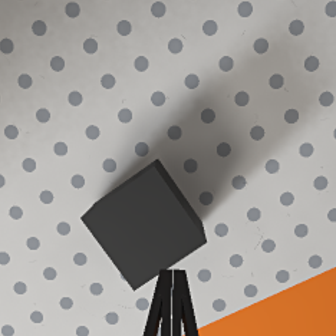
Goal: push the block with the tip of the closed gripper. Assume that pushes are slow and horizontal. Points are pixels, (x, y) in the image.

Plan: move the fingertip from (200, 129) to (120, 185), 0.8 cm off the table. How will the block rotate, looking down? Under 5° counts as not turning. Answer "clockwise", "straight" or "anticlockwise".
anticlockwise

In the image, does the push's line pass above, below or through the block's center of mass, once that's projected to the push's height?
Above it
